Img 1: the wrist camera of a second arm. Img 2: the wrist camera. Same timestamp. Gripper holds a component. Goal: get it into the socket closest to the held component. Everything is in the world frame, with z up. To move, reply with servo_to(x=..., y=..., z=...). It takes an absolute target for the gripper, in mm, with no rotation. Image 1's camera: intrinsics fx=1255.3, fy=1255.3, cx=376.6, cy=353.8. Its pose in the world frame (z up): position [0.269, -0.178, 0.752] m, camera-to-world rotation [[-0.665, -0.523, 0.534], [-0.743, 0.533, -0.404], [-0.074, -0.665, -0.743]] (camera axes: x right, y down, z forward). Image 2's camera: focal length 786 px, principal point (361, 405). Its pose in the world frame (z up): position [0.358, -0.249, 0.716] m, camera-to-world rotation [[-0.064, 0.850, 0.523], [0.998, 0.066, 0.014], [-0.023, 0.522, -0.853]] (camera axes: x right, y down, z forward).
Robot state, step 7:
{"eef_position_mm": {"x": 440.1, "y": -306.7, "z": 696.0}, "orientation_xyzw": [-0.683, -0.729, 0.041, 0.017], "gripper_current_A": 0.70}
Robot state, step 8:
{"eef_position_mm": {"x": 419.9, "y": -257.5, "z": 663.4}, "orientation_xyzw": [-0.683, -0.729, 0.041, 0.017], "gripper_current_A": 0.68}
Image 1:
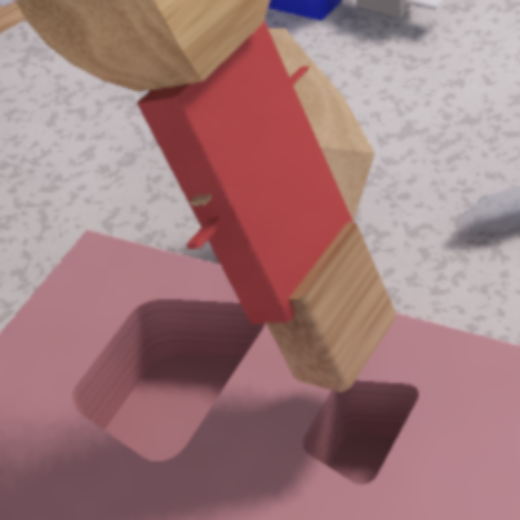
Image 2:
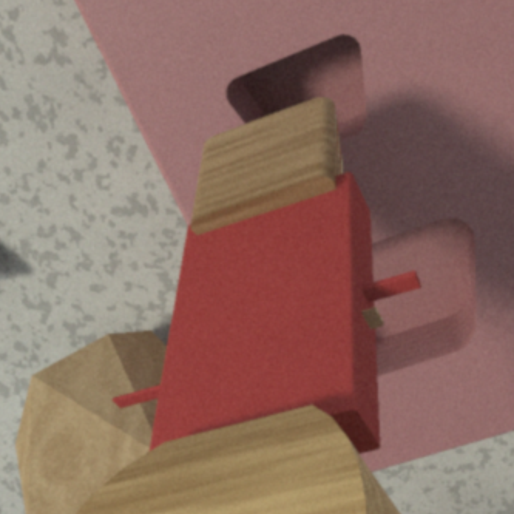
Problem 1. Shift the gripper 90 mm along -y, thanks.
servo_to(x=419.9, y=-347.5, z=663.4)
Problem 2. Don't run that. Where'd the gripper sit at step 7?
{"x": 440.1, "y": -306.7, "z": 696.0}
